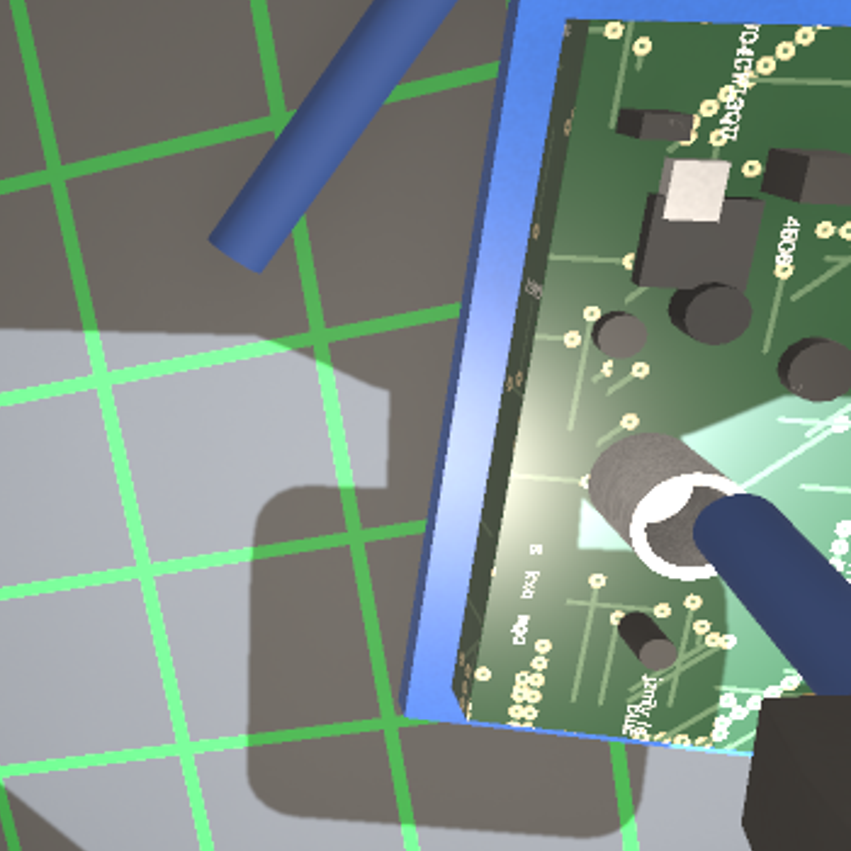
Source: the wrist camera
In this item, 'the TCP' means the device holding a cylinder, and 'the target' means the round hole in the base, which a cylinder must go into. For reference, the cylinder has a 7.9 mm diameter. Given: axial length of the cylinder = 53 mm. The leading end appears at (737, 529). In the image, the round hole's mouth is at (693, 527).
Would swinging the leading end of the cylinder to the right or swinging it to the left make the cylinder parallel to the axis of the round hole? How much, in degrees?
0 degrees

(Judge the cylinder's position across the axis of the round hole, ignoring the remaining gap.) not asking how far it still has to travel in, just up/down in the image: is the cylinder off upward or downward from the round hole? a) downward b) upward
b

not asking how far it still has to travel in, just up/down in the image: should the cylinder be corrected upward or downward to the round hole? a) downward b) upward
a

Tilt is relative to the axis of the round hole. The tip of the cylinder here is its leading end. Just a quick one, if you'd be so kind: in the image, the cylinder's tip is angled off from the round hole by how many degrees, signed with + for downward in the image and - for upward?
-6°

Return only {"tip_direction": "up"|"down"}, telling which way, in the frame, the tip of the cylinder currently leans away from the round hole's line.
{"tip_direction": "up"}

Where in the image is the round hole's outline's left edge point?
(645, 523)

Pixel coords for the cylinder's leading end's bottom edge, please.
(727, 563)

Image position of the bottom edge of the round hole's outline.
(685, 567)

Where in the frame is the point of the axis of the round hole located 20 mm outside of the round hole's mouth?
(782, 609)

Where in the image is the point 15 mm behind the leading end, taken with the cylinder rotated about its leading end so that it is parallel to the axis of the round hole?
(812, 594)
